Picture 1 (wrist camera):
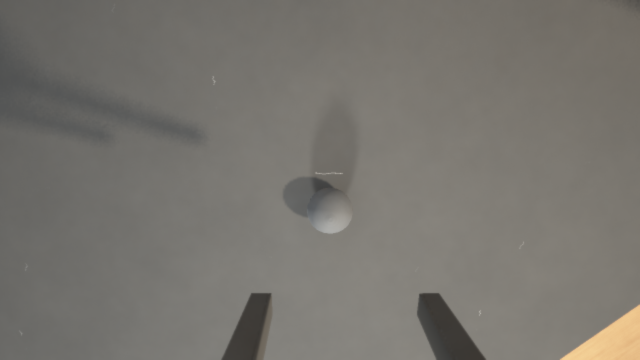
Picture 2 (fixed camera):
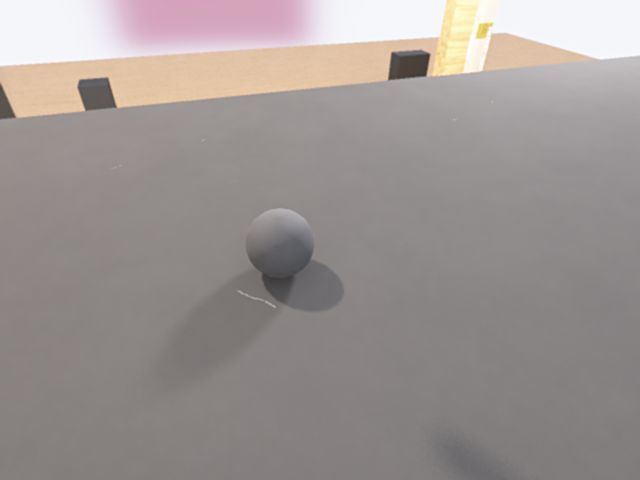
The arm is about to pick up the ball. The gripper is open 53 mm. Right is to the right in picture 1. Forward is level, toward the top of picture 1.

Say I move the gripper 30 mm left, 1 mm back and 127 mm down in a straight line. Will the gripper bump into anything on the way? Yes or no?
Yes
